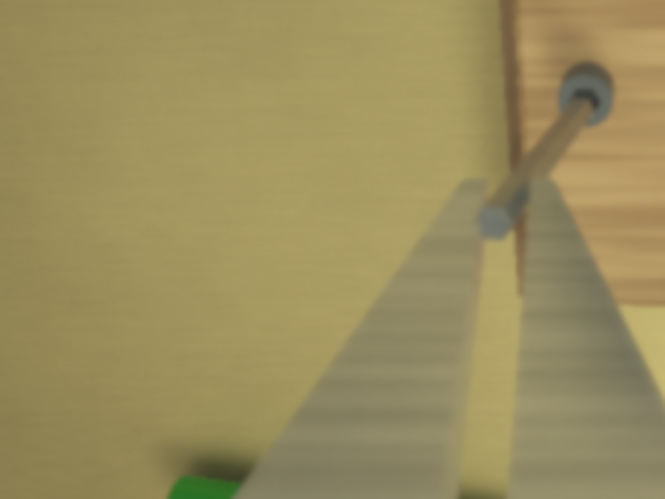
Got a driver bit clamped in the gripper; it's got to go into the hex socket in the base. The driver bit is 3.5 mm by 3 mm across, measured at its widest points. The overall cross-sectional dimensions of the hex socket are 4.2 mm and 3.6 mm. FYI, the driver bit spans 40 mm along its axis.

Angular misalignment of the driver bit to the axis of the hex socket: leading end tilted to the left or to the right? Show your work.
Leading end at [580, 110]
30 mm back along its center line: [521, 186]
If it were straight, that would be at [555, 222]
The difference has a component of 40.8 px to the left
At about 10.44 px/mm, that's 40.8 / 10.44 = 3.9 mm
Its tail end leans asin(3.9 / 30) = 7° that way, so its leading end points to the right
Answer: Right

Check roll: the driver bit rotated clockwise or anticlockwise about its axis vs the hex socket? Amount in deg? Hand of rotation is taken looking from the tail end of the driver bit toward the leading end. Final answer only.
Clockwise, 2 degrees

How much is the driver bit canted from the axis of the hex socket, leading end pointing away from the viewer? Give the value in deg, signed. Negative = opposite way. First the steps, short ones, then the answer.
Leading end at [580, 110]
30 mm back along its center line: [521, 186]
If it were straight, that would be at [555, 222]
The difference has a component of 25.4 px toward the viewer
At about 9.3 px/mm, that's 25.4 / 9.3 = 2.7 mm
Its tail end leans asin(2.7 / 30) = 5° that way, so its leading end points away from the viewer
Answer: 5

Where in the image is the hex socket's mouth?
[584, 101]

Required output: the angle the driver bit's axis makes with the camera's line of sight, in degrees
18 degrees

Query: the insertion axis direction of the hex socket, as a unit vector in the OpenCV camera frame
[0.08, -0.43, 0.90]

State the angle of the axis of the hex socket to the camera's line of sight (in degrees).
21 degrees

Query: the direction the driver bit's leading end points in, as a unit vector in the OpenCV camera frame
[0.19, -0.32, 0.93]

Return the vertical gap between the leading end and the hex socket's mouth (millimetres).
4.6 mm

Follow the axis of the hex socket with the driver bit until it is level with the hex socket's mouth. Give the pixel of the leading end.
[583, 97]

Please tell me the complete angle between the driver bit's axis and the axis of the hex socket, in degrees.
9 degrees
